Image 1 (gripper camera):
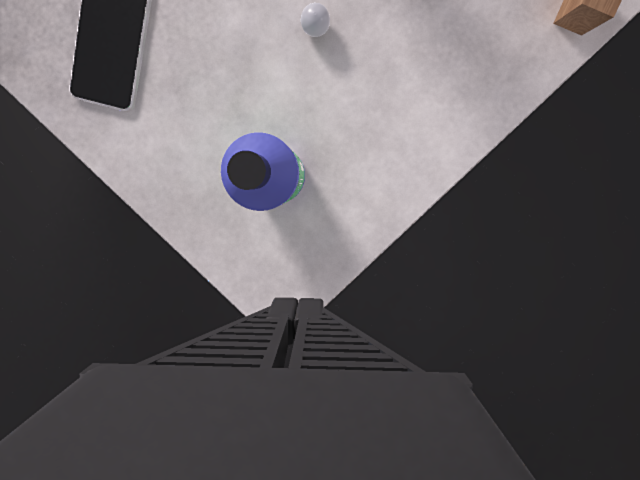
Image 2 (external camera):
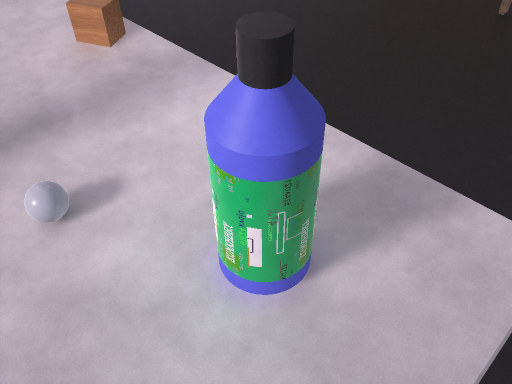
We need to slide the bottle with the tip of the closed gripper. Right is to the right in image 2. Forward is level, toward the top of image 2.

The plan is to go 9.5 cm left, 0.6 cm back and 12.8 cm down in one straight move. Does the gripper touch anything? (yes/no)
no
